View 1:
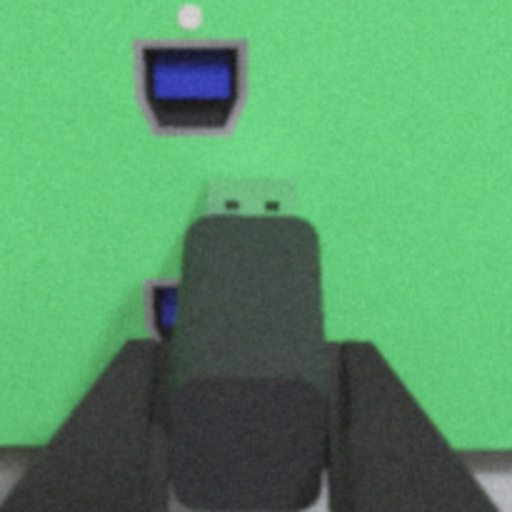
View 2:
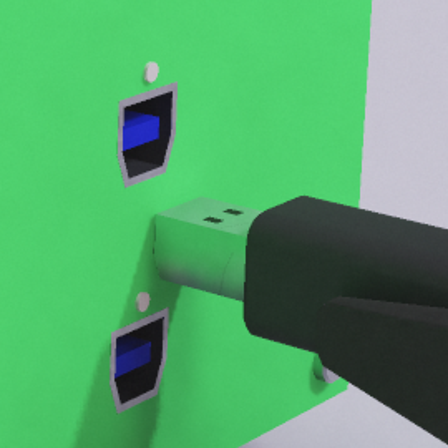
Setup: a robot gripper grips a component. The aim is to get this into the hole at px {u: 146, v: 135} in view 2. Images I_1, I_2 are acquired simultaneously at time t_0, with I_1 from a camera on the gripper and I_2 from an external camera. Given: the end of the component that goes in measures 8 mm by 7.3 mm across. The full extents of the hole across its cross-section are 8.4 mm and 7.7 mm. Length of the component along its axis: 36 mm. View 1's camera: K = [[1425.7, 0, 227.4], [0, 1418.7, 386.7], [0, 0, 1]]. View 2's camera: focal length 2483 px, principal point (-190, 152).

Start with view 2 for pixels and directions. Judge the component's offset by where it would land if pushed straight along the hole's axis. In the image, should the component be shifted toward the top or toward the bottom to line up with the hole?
Toward the top
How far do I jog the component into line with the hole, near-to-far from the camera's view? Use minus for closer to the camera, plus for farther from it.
-9 mm
